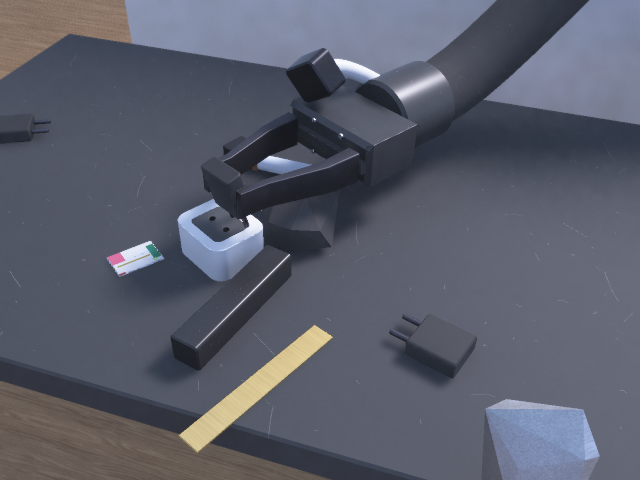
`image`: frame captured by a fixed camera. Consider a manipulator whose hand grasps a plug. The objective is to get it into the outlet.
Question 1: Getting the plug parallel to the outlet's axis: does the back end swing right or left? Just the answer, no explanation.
right
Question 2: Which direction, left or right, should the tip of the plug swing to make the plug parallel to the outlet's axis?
left
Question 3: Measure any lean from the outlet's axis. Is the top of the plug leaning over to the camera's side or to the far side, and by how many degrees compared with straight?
To the camera's side, 5 degrees.
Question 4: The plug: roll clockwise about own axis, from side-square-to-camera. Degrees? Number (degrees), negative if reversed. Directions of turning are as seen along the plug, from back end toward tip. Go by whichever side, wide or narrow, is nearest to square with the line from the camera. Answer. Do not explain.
-23
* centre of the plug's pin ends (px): (240, 221)
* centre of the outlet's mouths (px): (218, 223)
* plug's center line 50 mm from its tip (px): (222, 175)
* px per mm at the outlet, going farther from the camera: 0.8
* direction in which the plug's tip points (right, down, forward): [0.19, 0.68, 0.71]
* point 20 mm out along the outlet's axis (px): (216, 204)
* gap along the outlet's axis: 2.5 mm
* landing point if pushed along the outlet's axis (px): (240, 223)
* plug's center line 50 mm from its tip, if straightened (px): (236, 170)
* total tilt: 14 degrees
